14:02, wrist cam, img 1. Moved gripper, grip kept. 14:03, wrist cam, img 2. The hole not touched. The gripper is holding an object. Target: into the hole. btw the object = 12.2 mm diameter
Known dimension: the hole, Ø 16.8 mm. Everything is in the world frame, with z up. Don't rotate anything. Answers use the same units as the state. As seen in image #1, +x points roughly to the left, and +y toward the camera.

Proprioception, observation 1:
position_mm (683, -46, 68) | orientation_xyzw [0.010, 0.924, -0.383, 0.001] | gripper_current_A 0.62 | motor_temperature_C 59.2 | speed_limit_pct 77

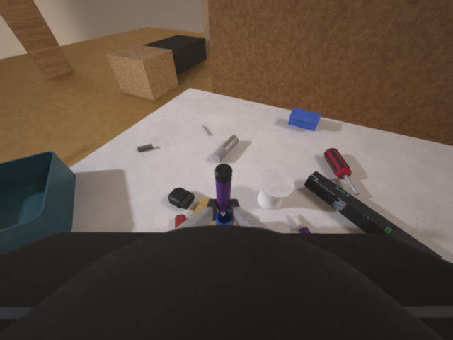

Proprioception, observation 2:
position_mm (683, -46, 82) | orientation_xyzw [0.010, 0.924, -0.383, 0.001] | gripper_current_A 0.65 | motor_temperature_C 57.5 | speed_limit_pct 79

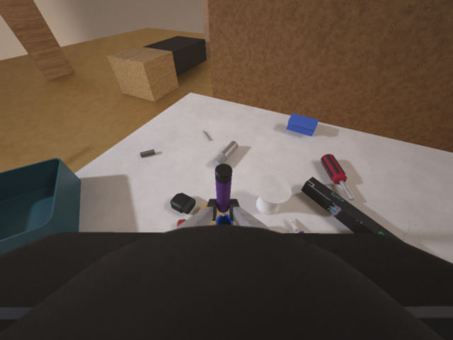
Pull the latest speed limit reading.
79%
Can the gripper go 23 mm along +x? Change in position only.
(23, 0, 0)
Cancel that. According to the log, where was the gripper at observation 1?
(683, -46, 68)
